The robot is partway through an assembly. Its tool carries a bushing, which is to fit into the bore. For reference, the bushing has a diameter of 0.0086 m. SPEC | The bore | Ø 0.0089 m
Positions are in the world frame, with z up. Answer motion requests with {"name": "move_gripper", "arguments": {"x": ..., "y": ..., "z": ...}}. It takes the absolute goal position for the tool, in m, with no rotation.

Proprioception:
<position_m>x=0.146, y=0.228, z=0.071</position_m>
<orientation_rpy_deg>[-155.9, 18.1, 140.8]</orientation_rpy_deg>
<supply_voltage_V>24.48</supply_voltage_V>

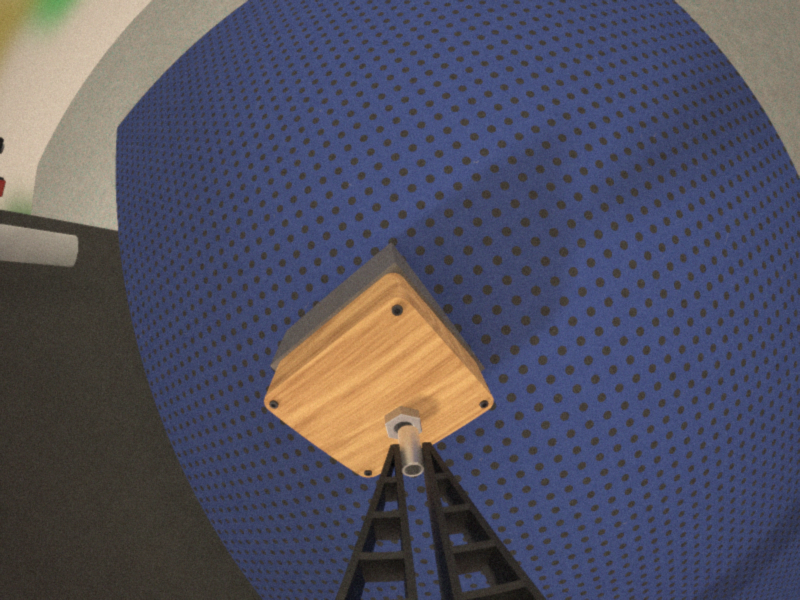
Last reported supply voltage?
24.48 V

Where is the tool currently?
x=0.146, y=0.228, z=0.071

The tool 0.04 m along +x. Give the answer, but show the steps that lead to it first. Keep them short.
Now at x=0.146, y=0.228, z=0.071
Move by x=0.040, y=0.000, z=0.000
x: 0.146 + 0.040 = 0.186
y: 0.228 + 0.000 = 0.228
z: 0.071 + 0.000 = 0.071
So: {"name": "move_gripper", "arguments": {"x": 0.186, "y": 0.228, "z": 0.071}}
